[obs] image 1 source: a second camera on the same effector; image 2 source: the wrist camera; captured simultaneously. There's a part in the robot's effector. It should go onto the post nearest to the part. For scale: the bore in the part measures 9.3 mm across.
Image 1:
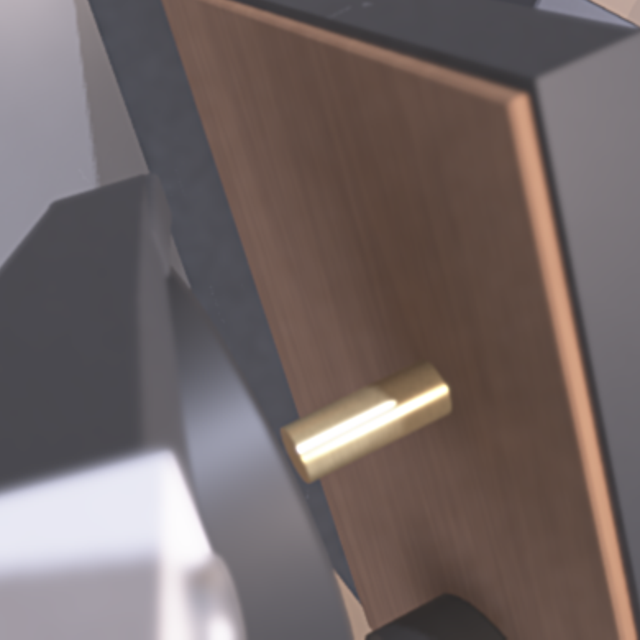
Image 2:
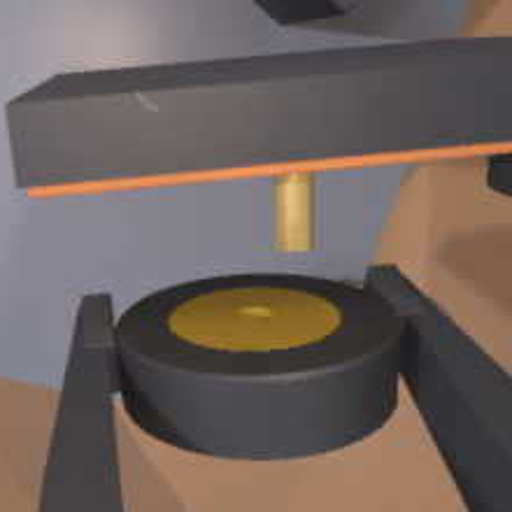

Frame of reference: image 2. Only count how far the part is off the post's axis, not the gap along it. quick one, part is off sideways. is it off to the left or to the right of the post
to the left

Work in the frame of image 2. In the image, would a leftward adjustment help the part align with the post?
No

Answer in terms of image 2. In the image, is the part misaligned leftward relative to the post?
Yes

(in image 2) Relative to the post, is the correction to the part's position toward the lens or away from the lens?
Away from the lens

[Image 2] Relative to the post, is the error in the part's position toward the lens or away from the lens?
Toward the lens

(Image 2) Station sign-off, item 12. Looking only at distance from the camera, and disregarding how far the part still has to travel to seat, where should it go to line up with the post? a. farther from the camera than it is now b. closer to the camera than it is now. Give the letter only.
a
